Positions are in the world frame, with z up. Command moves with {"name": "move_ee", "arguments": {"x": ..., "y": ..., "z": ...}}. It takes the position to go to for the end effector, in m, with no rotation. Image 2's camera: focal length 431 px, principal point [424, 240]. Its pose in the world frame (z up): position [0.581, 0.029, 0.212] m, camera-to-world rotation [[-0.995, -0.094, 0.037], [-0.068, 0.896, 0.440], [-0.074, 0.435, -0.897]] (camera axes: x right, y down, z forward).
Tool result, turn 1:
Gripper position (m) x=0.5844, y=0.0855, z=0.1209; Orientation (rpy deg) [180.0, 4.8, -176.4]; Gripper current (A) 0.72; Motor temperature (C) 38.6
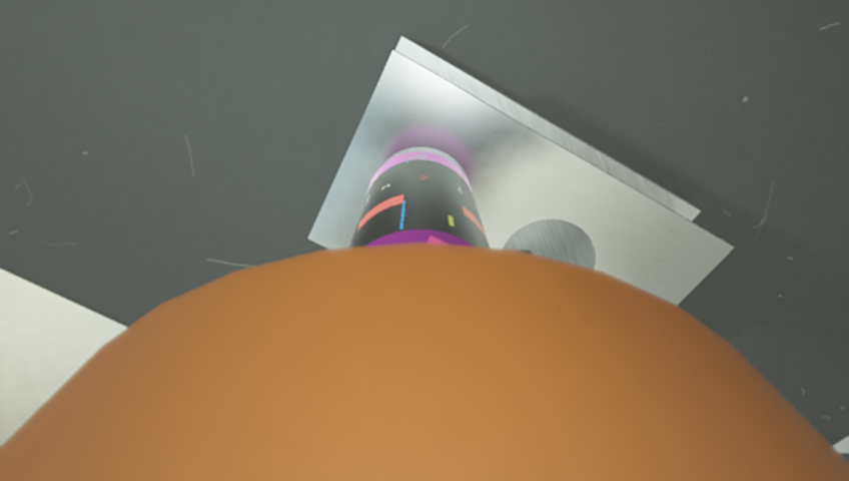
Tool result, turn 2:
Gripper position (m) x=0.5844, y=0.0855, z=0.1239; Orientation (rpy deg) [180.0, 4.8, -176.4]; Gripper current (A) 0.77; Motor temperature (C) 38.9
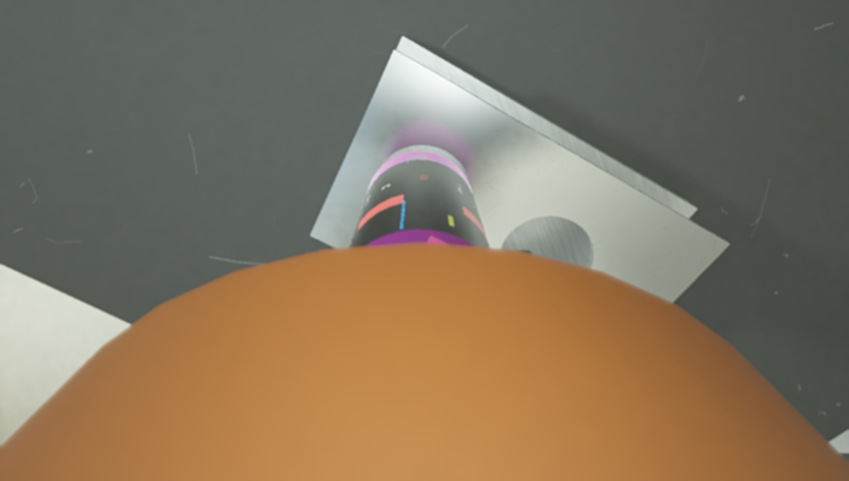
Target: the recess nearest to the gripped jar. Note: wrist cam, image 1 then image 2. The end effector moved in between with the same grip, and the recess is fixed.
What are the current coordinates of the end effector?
x=0.5844, y=0.0855, z=0.1239
